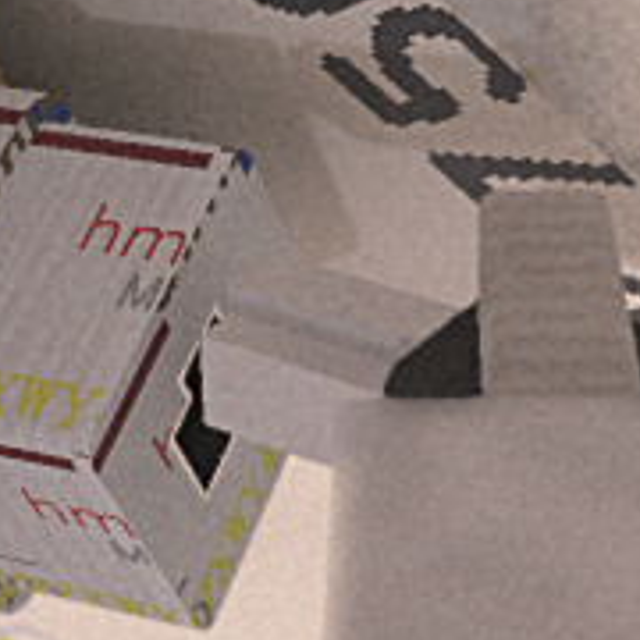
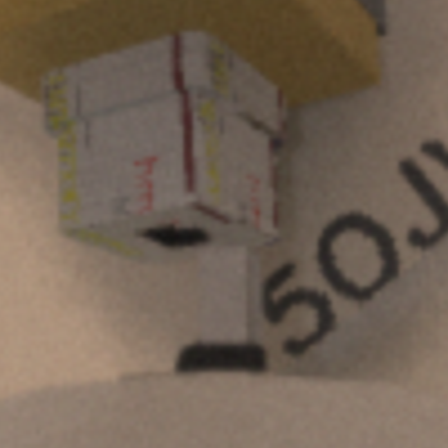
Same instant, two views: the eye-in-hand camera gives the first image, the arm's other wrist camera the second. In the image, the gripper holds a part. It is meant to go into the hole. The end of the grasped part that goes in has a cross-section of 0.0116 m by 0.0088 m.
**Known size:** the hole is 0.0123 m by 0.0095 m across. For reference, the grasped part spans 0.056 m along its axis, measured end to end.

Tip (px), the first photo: (254, 340)
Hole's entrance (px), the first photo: (223, 392)
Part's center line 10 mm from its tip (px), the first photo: (379, 381)
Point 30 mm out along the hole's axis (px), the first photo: (627, 468)
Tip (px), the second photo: (222, 262)
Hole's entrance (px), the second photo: (172, 237)
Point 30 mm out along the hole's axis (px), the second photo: (181, 433)
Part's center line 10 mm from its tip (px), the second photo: (223, 325)
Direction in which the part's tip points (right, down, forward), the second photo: [-0.01, -0.95, 0.31]
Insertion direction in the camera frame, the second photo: [-0.05, -0.99, 0.16]
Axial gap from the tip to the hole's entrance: 5.4 mm
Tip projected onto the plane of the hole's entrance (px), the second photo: (220, 226)
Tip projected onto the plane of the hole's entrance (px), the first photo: (183, 328)
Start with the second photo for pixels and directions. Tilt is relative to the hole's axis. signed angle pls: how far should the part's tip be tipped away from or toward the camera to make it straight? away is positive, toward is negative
-8.8°
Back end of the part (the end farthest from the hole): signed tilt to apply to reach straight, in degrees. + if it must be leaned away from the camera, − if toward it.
8.8°
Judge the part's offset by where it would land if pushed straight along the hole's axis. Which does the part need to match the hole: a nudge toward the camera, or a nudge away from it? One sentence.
It needs a nudge away from the camera.
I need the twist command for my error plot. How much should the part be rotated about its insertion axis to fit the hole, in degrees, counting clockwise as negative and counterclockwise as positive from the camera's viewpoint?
28.0°
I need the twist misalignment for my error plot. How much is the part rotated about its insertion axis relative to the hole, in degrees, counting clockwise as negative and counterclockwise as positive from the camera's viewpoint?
-28.0°
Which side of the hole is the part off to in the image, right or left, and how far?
Right, 7.3 mm
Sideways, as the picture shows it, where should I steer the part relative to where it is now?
Further left
